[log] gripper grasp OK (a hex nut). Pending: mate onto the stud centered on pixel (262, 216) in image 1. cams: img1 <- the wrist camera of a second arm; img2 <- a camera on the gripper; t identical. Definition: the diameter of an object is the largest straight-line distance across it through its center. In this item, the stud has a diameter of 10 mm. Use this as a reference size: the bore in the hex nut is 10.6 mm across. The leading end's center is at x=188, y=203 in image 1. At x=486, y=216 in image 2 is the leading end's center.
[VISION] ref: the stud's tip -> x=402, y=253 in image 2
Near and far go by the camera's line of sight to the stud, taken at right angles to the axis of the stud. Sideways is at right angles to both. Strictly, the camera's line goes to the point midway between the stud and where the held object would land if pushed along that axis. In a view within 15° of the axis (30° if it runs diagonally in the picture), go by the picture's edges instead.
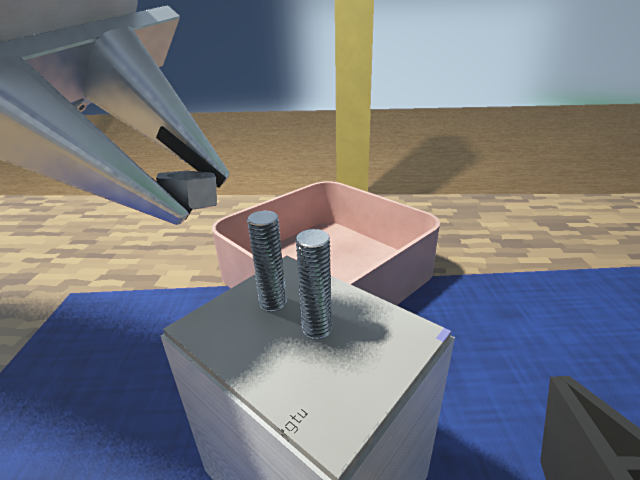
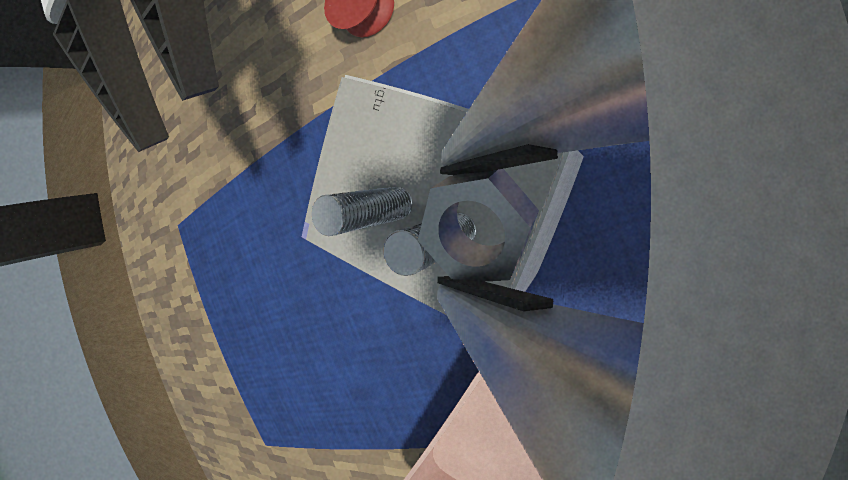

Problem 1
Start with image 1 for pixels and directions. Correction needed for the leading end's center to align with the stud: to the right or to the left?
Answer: Right

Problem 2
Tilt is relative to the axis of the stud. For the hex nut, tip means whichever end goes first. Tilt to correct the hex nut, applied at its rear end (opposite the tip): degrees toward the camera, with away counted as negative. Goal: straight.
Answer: 9.8°

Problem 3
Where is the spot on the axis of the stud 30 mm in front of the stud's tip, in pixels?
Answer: x=250, y=118

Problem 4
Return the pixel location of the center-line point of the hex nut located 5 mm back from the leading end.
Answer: x=187, y=186

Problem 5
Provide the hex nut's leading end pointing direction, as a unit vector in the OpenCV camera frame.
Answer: [-0.04, 0.95, 0.32]

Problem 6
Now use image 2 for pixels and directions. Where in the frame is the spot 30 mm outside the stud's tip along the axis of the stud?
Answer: x=304, y=293

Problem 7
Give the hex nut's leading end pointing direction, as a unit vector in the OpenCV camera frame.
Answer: [0.42, -0.36, 0.83]

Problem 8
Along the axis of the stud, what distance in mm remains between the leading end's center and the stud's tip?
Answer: 6 mm

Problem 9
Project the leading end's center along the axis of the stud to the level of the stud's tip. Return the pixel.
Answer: x=495, y=213

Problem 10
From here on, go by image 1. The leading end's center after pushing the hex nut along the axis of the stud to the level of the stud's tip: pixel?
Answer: x=192, y=221
